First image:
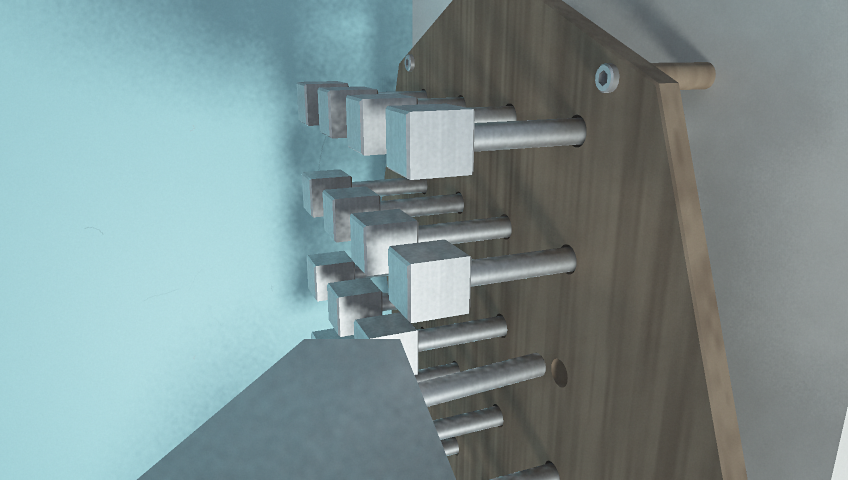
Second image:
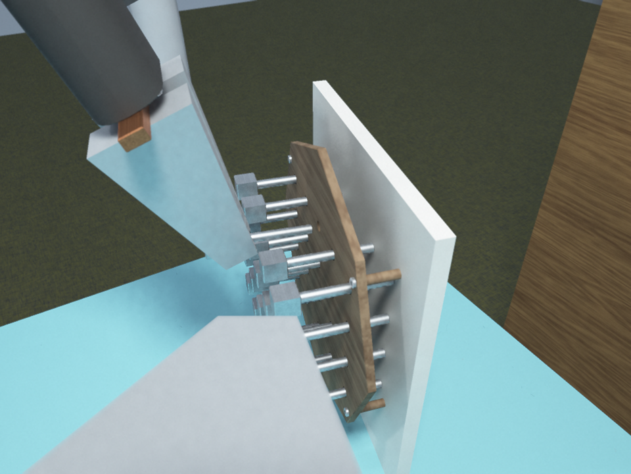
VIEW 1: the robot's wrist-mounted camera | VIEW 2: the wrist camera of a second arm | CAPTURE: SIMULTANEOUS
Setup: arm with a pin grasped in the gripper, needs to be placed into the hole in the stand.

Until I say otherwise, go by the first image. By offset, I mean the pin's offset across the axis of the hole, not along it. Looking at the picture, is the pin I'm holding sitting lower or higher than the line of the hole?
higher
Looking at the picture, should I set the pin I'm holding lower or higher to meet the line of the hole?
lower
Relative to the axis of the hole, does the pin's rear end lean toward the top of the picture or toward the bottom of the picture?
Down
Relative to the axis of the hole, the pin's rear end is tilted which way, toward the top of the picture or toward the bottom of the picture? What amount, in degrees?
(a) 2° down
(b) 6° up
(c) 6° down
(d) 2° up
a
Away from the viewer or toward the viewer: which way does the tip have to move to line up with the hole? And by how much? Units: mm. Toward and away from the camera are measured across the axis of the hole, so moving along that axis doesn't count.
Toward, 1.1 mm
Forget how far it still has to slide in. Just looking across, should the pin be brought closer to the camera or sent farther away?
closer
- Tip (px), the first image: [540, 363]
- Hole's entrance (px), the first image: [559, 373]
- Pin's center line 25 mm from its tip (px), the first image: [437, 390]
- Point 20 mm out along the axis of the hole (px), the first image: [477, 391]
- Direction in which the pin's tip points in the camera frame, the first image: [0.91, -0.15, 0.39]
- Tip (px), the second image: [311, 228]
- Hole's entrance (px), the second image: [318, 226]
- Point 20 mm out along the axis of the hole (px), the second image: [283, 232]
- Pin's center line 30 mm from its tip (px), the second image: [258, 236]
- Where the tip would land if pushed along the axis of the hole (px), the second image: [317, 227]
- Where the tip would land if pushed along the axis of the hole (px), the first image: [553, 361]
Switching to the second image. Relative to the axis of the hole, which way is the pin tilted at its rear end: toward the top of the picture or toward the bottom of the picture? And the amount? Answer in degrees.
Up, 1°
